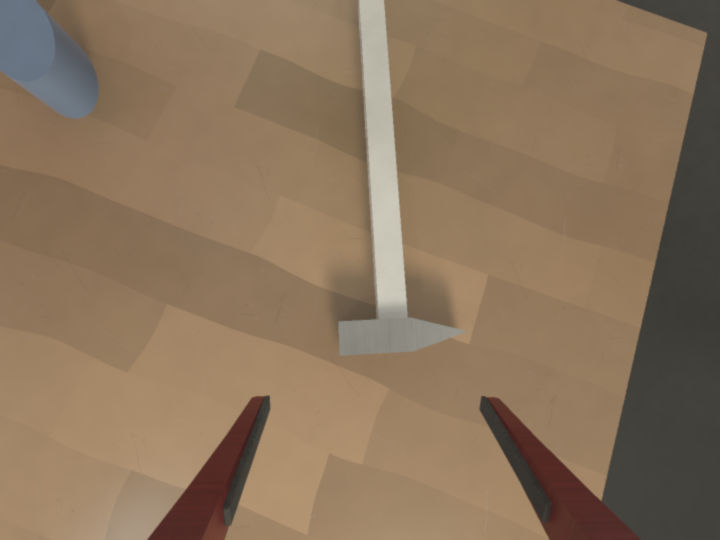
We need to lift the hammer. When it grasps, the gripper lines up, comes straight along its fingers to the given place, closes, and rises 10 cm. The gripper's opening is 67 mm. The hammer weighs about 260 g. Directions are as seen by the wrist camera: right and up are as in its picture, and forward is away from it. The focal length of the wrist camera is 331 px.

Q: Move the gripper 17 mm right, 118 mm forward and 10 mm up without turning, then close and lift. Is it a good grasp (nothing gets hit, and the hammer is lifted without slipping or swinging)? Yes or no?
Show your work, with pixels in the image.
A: Open fingertips: [342, 317] and [441, 318]
Their height above the table: 8 mm
Way in: a finger hits the hammer at [340, 330].
Answer: No
